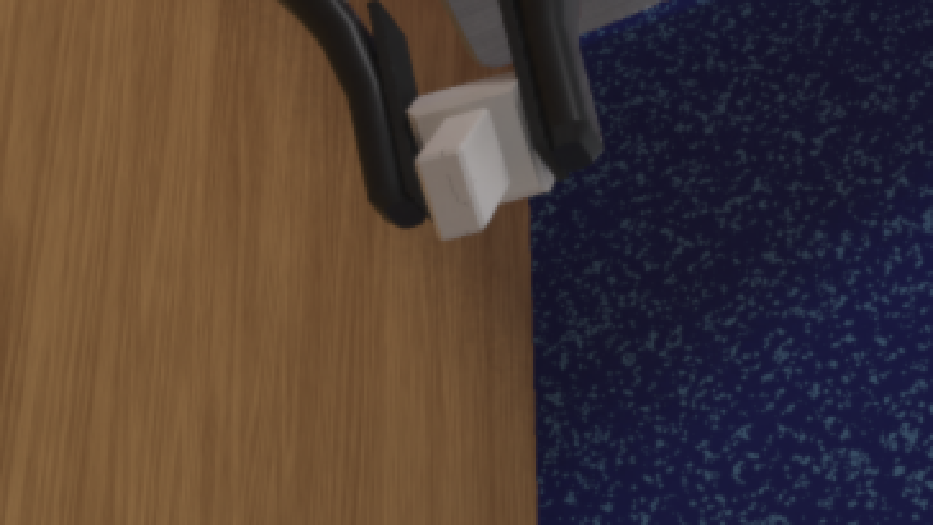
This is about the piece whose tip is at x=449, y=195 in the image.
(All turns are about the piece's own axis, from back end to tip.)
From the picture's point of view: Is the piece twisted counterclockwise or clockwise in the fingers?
clockwise
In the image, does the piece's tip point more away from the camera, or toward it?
toward
